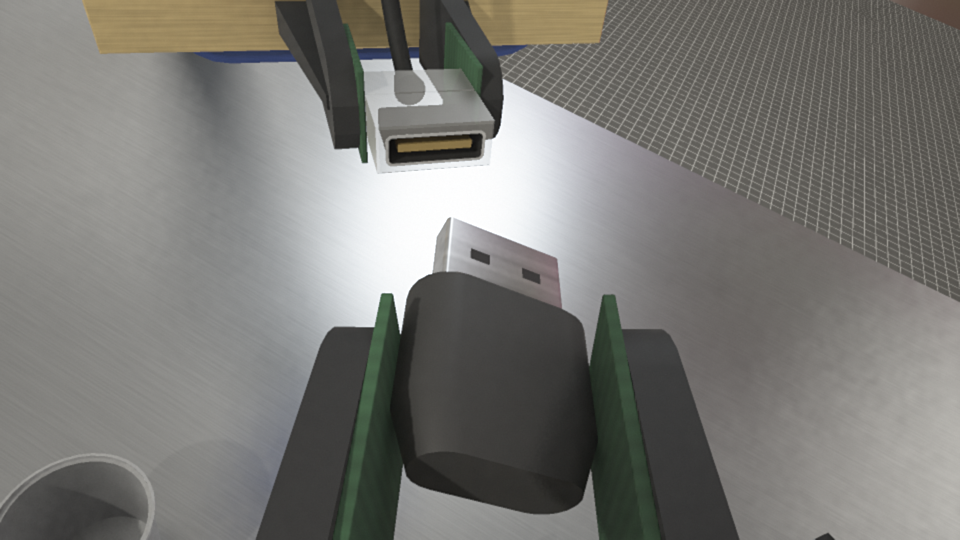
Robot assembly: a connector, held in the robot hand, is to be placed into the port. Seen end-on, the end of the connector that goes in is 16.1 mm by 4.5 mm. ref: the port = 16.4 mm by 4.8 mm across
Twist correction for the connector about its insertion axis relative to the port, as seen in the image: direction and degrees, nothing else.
counterclockwise 21°
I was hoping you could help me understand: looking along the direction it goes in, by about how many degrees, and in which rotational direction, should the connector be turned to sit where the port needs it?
21° counterclockwise
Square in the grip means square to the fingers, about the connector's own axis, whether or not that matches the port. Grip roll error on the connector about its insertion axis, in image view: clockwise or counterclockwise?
clockwise
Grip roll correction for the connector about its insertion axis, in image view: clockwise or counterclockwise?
counterclockwise
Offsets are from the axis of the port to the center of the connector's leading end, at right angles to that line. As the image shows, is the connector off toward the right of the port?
Yes
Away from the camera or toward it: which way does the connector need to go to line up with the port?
away
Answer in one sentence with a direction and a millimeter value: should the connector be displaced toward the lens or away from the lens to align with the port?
It should be displaced 1.3 mm away from the lens.
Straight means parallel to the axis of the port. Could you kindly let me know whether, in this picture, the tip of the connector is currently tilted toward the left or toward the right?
The tip is tilted toward the right.
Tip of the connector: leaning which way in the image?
Right
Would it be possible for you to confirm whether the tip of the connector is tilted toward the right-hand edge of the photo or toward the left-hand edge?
It is tilted toward the right-hand edge.
